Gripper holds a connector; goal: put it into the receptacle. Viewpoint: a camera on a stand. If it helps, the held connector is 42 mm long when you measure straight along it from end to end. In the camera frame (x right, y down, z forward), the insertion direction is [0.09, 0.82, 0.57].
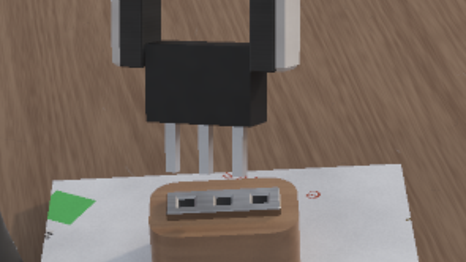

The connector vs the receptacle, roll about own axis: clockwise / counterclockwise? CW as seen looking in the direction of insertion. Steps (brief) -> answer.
Across its tip, its midline runs from (168, 171) to (245, 176)
Matched to the receptacle, that would run from (163, 173) to (248, 173)
So it's rolled about 24° clockwise
Answer: clockwise
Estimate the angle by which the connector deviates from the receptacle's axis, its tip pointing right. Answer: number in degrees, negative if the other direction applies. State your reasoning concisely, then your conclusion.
Tip at (206, 173)
30 mm back along its center line: (205, 81)
If it were straight, that would be at (200, 92)
The difference has a component of 5.4 px right
At about 3.14 px/mm, that's 5.4 / 3.14 = 1.7 mm
Its rear end leans asin(1.7 / 30) = 3° that way, so its tip points left
Answer: -3
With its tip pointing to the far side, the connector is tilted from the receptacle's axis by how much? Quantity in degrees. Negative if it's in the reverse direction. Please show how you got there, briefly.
If it were straight, the connector would be seen about 59° from end-on
It's seen about 81° from end-on
Its rear end leans 81 - 59 = 22° to the far side, so its tip points to the near side
Answer: -22
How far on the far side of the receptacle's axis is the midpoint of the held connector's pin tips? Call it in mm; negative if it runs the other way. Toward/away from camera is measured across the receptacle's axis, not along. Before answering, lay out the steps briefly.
Tip at (206, 173), receptacle at (223, 199)
Gap along the axis ≈ 7.3 mm
Pushed straight in, it lands at (207, 192)
Its miss has a component of 8.1 px to the far side
Scale that way ≈ 1.62 px/mm
Offset = 8.1 / 1.62 = 5.0 mm
Answer: 5.0
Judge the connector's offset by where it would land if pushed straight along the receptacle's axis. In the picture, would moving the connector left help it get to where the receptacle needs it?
No
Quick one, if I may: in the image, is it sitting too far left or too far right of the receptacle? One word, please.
left
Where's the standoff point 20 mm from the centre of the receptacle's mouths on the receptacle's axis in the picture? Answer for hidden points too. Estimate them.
(220, 146)
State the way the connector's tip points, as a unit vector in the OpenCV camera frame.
[0.02, 0.97, 0.23]
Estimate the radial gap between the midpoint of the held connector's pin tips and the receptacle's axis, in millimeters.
7.1
